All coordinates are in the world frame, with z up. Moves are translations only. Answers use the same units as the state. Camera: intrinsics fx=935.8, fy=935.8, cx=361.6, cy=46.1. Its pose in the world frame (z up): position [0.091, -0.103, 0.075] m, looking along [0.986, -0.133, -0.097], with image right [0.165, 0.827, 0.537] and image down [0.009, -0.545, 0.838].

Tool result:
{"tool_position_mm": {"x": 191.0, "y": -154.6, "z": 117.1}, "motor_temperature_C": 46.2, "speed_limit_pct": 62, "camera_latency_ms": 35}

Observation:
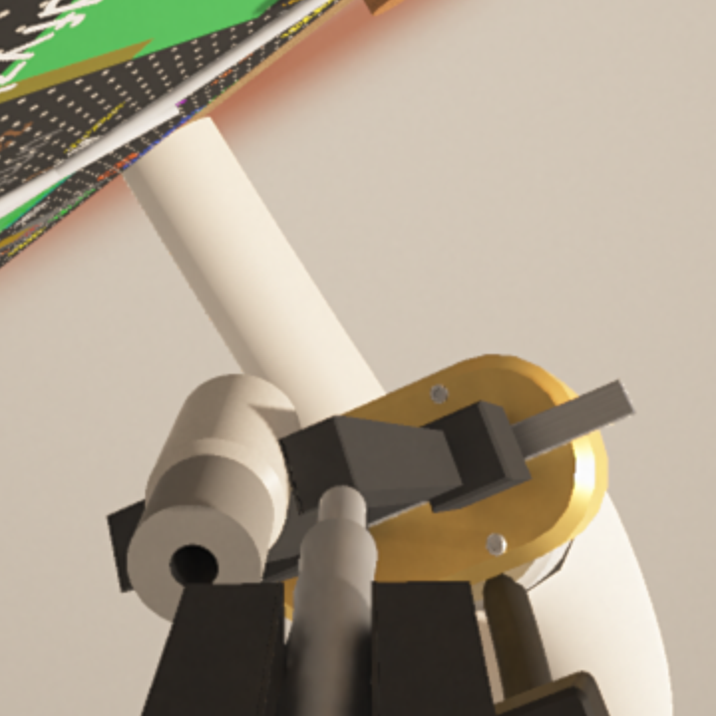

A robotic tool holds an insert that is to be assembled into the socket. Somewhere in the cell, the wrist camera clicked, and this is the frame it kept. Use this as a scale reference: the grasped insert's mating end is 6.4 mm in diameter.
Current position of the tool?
{"x": 191.0, "y": -154.6, "z": 117.1}
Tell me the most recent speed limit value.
62%
